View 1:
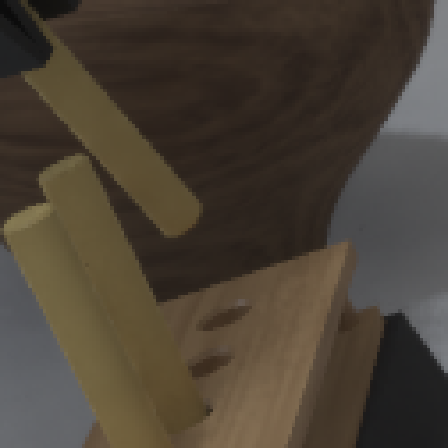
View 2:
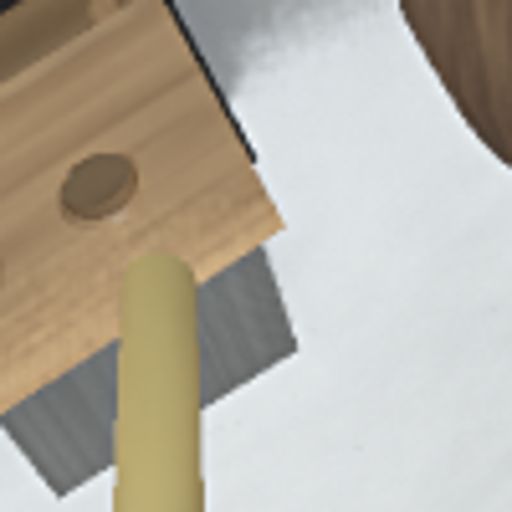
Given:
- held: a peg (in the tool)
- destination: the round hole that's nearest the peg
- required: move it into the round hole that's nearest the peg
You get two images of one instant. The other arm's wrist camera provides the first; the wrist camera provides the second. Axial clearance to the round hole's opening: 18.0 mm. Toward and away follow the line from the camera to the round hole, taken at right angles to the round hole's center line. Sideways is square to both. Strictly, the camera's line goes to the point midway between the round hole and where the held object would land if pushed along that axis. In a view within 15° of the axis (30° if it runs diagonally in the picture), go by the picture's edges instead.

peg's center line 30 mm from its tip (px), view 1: (72, 94)
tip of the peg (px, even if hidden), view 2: (158, 279)

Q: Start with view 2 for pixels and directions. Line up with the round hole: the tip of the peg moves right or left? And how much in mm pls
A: left, 0.2 mm
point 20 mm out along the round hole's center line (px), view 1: (178, 210)
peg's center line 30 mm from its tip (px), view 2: (158, 489)
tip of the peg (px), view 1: (184, 220)

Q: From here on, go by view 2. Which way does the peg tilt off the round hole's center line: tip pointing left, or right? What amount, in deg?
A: right, 19 degrees
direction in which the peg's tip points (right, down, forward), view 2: [0.00, -0.45, 0.90]

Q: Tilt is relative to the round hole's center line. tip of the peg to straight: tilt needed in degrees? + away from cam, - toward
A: -10°

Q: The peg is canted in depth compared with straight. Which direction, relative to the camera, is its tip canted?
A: Away from the camera
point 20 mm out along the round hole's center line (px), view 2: (163, 291)
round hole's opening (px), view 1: (226, 314)
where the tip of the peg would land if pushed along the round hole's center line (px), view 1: (226, 313)
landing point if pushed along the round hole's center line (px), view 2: (104, 190)
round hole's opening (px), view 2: (103, 191)

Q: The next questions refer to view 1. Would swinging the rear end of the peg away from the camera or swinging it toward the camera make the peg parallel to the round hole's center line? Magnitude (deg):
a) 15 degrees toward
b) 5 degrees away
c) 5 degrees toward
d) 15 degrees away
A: d

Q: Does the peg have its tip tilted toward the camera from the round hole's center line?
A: no
